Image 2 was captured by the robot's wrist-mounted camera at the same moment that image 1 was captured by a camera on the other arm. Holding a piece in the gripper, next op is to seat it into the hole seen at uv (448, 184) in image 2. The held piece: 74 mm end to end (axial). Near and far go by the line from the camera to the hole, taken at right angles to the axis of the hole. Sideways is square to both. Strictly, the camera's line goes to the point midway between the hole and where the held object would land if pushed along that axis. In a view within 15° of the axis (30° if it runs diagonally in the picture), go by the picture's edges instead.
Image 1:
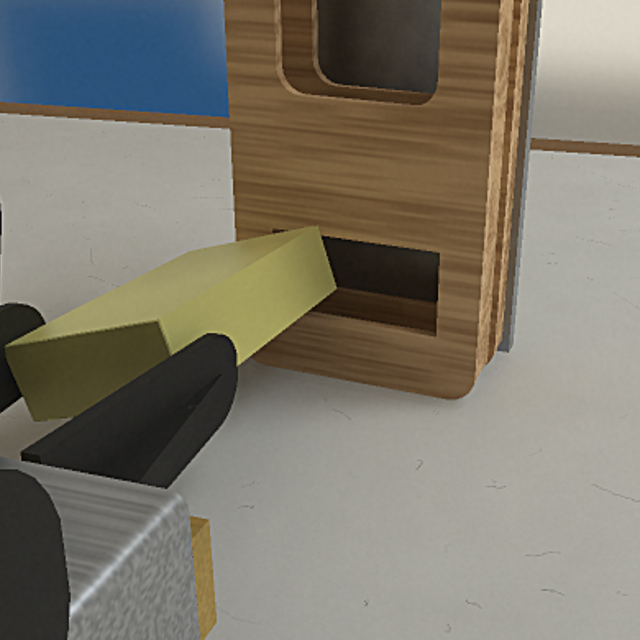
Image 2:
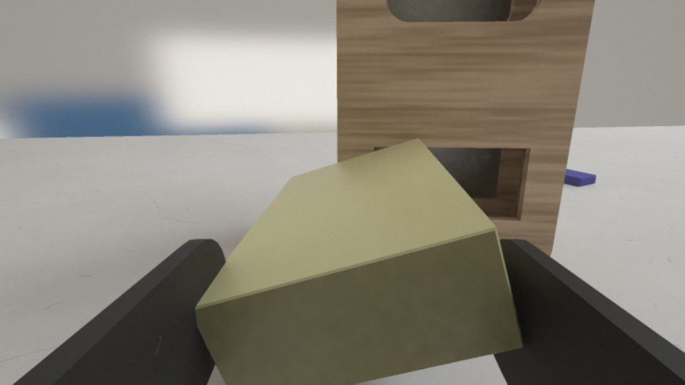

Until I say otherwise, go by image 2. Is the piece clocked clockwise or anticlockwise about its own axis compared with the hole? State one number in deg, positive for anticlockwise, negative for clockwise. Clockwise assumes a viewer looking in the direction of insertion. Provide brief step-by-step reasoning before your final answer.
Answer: Across its tip, its midline runs from (300, 202) to (425, 165)
Matched to the hole, that would run from (297, 183) to (427, 185)
So it's rolled about 18° anticlockwise
So: +18

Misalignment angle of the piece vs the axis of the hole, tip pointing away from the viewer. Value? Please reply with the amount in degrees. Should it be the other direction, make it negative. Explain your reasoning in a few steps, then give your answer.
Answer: Tip at (361, 184)
50 mm back along its center line: (358, 251)
If it were straight, that would be at (358, 251)
The difference has a component of 0.0 px toward the viewer
At about 4.63 px/mm, that's 0.0 / 4.63 = 0.0 mm
Its back end leans asin(0.0 / 50) = 0° that way
So: 0

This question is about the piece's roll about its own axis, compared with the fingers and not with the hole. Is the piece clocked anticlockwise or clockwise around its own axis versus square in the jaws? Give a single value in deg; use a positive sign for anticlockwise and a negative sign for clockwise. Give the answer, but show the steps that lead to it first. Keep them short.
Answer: Across its tip, its midline runs from (300, 202) to (425, 165)
Square in the fingers, that would run from (297, 183) to (427, 185)
So it's rolled about 18° anticlockwise
So: +18

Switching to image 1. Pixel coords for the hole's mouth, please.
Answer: (353, 282)

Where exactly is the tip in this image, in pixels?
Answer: (261, 269)

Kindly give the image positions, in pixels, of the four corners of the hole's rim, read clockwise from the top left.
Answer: (272, 228), (440, 252), (436, 337), (275, 309)

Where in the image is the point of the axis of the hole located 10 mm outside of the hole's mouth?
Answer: (339, 294)

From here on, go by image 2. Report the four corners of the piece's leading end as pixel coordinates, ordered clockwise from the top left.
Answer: (291, 176), (418, 137), (432, 191), (309, 226)

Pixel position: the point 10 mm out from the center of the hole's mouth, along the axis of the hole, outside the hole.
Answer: (455, 193)

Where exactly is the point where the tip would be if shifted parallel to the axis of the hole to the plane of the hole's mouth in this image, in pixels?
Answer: (361, 183)

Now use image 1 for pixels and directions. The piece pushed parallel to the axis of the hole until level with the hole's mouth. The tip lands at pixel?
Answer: (262, 269)
